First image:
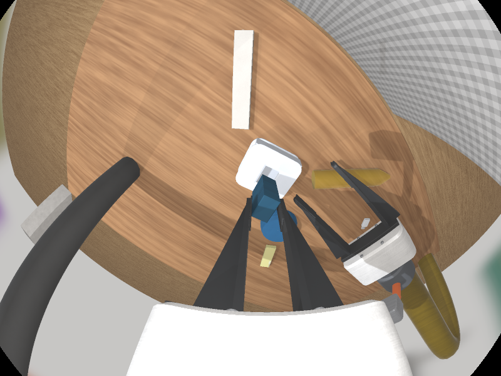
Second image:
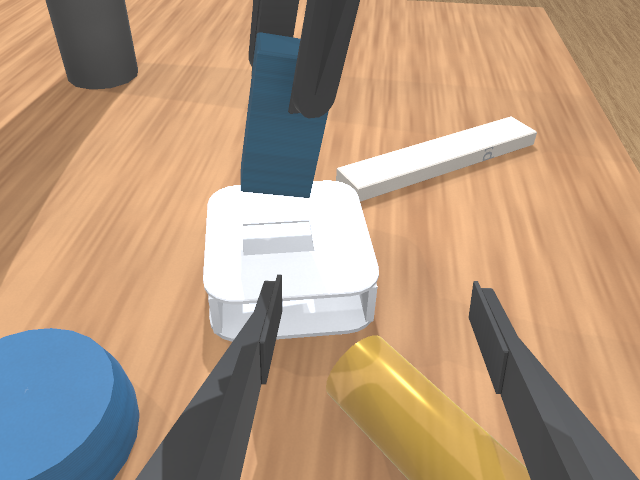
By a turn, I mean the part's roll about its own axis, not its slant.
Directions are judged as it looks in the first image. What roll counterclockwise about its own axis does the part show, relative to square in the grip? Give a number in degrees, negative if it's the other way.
-25.8
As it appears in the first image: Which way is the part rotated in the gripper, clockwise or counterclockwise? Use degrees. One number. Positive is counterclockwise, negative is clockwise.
-25.8
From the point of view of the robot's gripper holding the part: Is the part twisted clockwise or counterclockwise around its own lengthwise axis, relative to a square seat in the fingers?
clockwise
